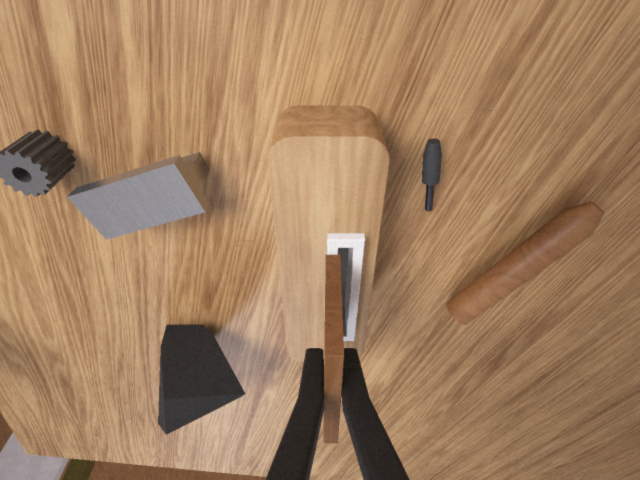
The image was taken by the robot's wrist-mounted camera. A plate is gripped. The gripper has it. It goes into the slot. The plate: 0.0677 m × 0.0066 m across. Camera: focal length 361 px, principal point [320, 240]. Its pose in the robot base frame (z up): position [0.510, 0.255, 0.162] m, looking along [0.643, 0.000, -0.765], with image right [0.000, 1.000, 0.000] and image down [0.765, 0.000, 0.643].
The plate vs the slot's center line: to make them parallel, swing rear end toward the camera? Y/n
no
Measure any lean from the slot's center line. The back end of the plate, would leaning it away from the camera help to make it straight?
Yes
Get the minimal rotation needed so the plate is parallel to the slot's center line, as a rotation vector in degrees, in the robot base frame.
[-1, 2, 0]
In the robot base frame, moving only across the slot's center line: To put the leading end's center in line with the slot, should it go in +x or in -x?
-x
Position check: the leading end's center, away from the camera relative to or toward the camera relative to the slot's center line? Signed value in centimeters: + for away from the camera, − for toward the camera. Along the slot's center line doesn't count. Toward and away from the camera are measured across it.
+0.15
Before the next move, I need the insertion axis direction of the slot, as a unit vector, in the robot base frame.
[0.00, 0.00, -1.00]
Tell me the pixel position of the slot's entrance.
[342, 297]
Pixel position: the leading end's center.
[331, 304]
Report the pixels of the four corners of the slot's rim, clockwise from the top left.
[338, 247], [353, 247], [346, 336], [334, 336]
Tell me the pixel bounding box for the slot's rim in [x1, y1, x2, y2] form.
[334, 247, 353, 336]
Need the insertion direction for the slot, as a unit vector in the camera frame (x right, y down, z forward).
[0.00, -0.64, 0.77]
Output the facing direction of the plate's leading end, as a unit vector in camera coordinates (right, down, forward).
[0.02, -0.62, 0.79]
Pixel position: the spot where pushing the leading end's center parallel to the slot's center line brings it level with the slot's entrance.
[331, 299]
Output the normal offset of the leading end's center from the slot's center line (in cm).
0.63 cm
